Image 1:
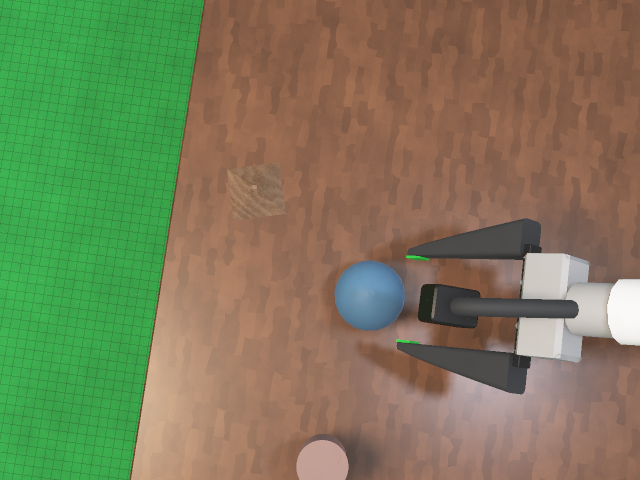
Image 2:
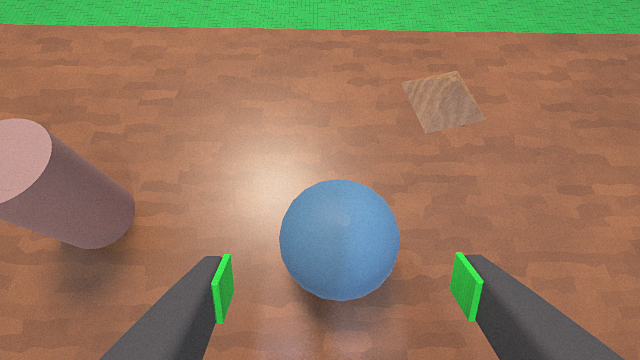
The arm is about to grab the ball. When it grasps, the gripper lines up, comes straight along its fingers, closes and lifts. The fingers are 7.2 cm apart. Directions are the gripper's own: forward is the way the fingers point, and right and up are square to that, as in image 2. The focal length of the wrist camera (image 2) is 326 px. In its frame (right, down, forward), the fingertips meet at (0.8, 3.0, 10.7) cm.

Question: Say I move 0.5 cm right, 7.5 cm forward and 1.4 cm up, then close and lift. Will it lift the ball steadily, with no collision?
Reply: No
